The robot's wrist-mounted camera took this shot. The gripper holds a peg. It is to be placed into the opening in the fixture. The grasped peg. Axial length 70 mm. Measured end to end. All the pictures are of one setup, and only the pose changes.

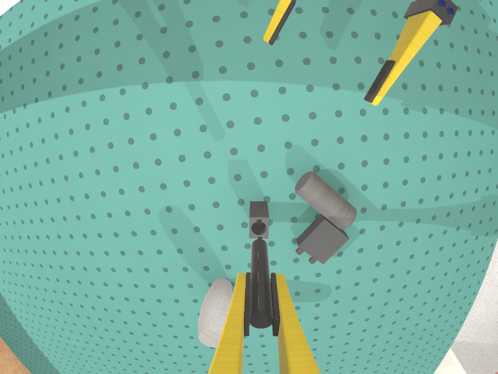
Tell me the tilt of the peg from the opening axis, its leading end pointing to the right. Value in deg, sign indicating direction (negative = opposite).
0

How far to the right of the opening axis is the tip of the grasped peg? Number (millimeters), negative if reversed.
0

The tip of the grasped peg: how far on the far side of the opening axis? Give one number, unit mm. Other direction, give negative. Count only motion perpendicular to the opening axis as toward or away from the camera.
0
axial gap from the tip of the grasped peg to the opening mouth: 27 mm

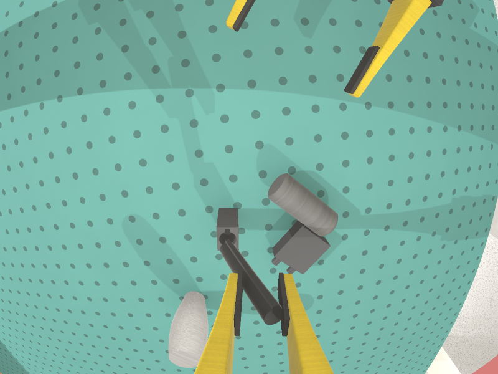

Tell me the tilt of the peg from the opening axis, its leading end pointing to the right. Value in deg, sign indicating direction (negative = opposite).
-19

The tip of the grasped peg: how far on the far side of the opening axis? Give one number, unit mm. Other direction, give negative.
+4
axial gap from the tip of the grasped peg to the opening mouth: 6 mm
